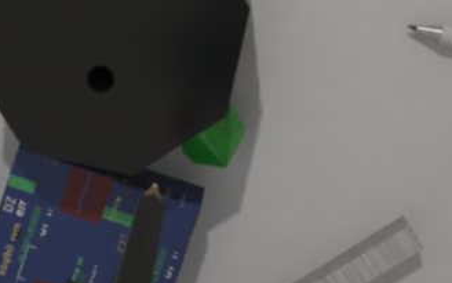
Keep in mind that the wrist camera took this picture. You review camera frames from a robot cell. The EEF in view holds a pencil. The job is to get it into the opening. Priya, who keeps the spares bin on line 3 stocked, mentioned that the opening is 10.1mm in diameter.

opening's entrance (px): (100, 79)
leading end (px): (155, 185)
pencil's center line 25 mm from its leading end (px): (148, 214)
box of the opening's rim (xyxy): [86, 65, 114, 92]
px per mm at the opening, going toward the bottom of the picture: 2.7
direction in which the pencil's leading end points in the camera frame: [-0.04, -0.05, 1.00]
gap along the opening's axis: 26.9 mm
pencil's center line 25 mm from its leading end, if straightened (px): (143, 213)
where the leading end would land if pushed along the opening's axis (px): (165, 160)
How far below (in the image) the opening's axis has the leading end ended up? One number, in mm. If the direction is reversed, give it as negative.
+30.0
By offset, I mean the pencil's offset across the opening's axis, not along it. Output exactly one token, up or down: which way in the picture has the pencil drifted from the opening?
down
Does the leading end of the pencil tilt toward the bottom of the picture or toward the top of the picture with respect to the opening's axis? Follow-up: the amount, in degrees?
1 degree up
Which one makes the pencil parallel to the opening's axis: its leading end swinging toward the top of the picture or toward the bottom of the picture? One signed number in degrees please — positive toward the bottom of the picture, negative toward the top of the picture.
+1
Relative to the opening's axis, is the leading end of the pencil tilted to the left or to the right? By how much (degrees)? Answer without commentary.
3 degrees left
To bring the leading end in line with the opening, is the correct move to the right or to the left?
left
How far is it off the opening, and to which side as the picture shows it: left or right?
23.6 mm to the right
